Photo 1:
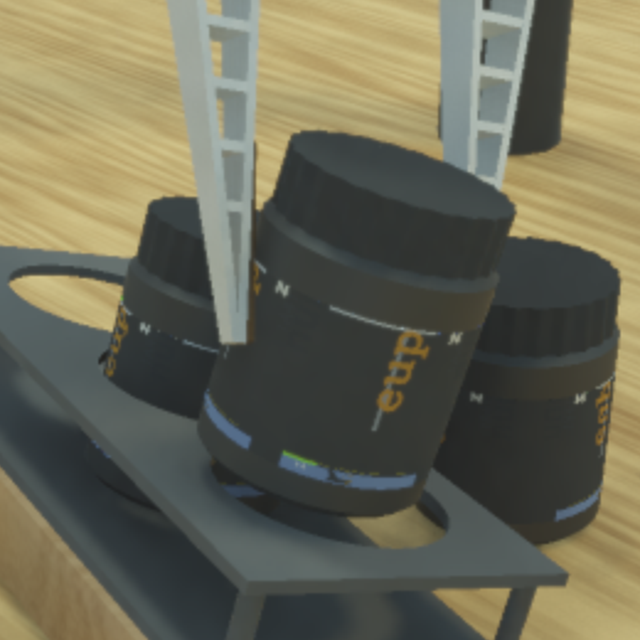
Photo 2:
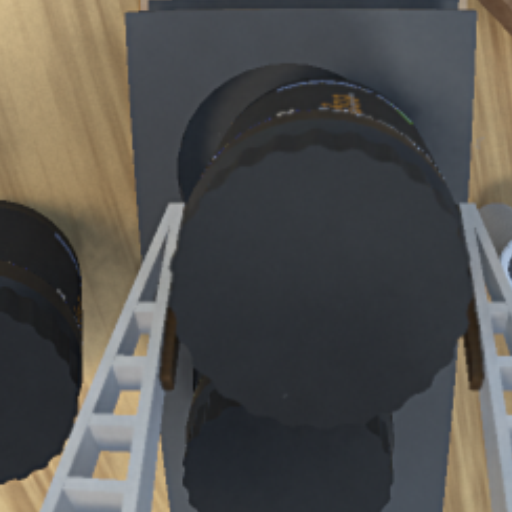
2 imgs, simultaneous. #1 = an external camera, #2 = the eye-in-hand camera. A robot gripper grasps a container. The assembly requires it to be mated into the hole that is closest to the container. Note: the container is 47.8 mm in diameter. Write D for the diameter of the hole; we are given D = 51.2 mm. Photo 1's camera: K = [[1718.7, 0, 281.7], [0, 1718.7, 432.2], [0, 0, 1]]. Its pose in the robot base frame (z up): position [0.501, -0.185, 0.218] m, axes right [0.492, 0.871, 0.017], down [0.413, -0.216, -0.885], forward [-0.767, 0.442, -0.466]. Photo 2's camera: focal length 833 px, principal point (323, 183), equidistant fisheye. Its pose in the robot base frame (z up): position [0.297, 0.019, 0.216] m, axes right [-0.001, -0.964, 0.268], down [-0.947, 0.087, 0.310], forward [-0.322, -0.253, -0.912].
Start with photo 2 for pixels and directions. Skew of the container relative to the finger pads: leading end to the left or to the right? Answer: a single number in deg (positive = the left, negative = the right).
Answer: 0
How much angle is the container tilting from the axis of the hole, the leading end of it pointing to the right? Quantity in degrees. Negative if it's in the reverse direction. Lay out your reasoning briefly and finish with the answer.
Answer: Leading end at (322, 184)
50 mm back along its center line: (321, 265)
If it were straight, that would be at (322, 284)
The difference has a component of 2.6 px to the left
At about 6.16 px/mm, that's 2.6 / 6.16 = 0.4 mm
Its back end leans asin(0.4 / 50) = 0° that way
So: 0
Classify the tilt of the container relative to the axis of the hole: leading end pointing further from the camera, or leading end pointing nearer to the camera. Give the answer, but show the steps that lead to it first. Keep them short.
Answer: If it were straight, the container would be seen about 19° from end-on
It's seen about 15° from end-on
Its back end leans 19 - 15 = 4° nearer to the camera, so its leading end points further from the camera
So: Further
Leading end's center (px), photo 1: (307, 463)
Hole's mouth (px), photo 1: (330, 491)
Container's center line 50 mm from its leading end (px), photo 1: (382, 236)
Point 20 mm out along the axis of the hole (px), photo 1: (356, 402)
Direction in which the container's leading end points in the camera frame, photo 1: [-0.28, 0.88, 0.38]
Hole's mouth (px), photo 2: (289, 175)
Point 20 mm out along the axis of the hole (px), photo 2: (285, 206)
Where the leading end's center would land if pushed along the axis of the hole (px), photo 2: (322, 175)
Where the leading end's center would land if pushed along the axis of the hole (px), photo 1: (300, 490)
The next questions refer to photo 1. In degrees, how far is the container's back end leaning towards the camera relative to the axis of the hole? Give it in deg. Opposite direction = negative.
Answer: 3
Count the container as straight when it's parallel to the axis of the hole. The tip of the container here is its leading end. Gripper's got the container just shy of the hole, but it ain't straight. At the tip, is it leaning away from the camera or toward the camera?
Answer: Away
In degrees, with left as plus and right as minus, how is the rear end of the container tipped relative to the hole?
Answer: -2°
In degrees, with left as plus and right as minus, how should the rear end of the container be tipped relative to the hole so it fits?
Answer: +2°
